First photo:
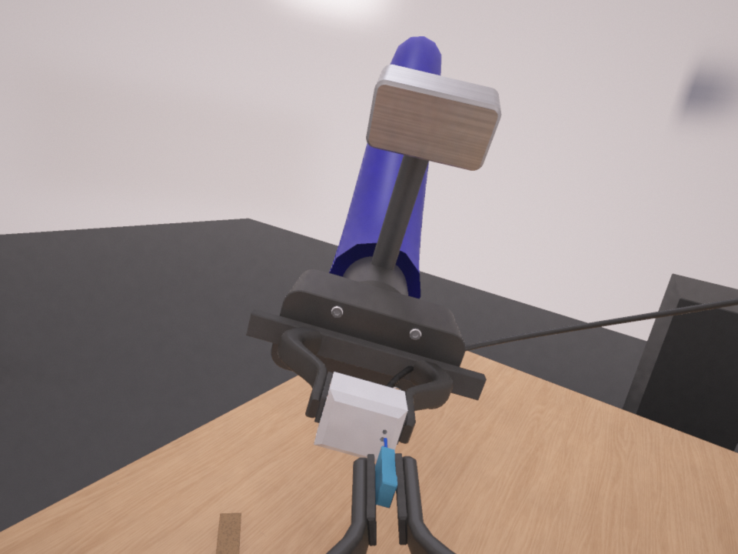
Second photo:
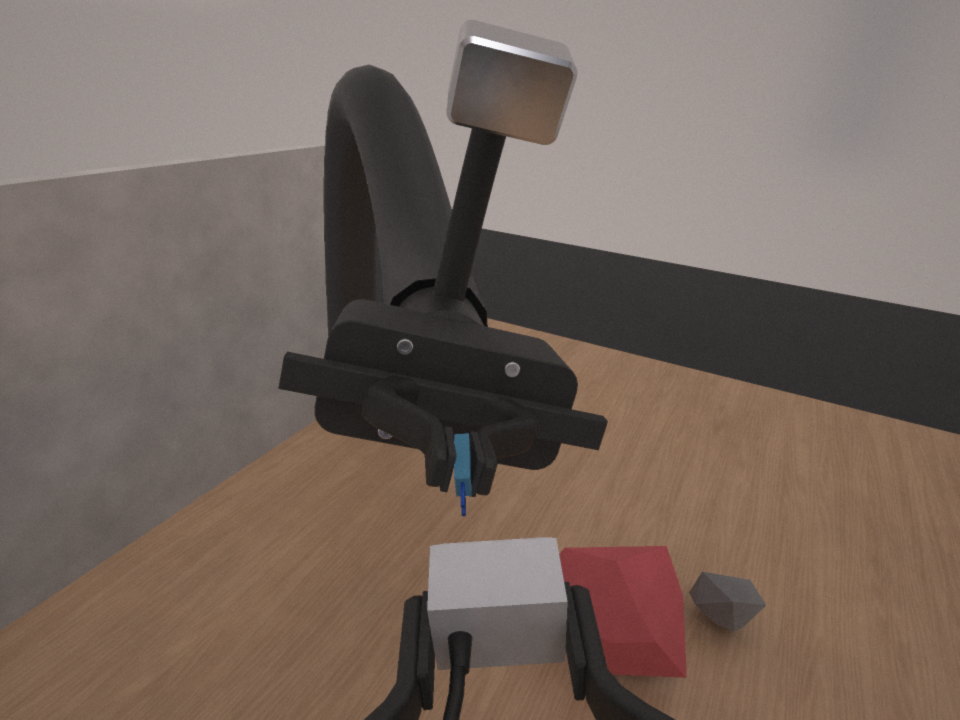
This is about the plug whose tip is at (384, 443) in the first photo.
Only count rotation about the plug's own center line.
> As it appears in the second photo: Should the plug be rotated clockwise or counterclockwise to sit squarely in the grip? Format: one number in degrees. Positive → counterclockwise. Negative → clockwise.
-19

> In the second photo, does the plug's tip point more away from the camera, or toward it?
toward

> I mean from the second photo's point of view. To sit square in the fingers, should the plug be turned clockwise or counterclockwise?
clockwise
